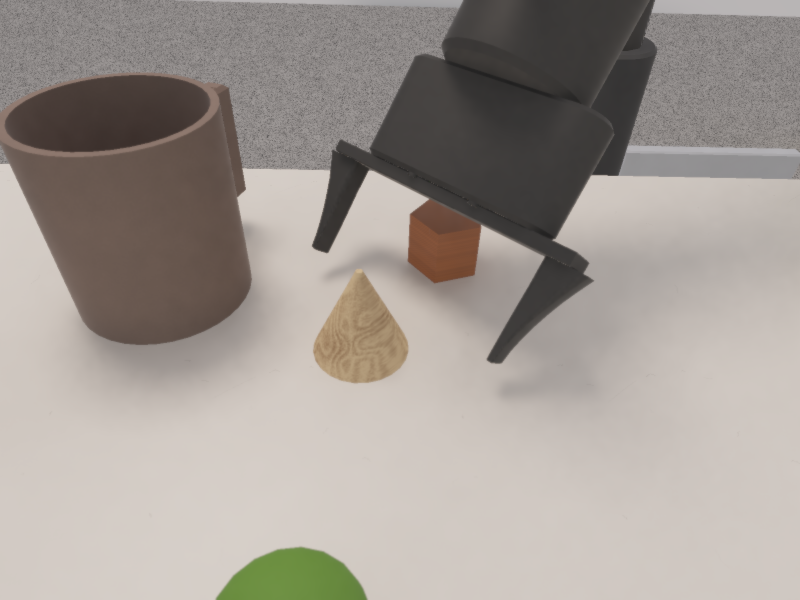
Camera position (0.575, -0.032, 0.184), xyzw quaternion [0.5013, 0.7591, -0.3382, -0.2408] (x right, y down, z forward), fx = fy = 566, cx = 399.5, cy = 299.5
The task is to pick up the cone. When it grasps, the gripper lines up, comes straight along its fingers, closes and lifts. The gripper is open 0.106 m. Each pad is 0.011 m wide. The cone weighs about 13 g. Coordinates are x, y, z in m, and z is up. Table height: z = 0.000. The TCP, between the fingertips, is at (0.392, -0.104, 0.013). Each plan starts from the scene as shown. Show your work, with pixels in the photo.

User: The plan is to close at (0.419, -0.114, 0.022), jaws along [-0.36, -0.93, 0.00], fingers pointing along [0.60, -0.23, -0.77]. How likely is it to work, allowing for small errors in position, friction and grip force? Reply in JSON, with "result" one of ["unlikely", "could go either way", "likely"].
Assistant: Open fingertips: (274, 262) and (448, 385)
Their height above the table: 0.022 m
Way in: clear.
The fingers overlap it by 0.019 m from their tips.
Width at the pads: 0.024 m
Once gripped, the pads press on it about 25° from head-on.
Weight: about 13 g
Center of mass: (360, 328)
The pads can hold that.
Answer: {"result": "likely"}

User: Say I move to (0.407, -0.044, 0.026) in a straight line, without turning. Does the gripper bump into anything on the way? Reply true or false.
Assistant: Path of the gripper's tip: (397, 300) to (521, 339)
Height above the table: 0.013 m to 0.026 m
Nothing is in the way.
Answer: false
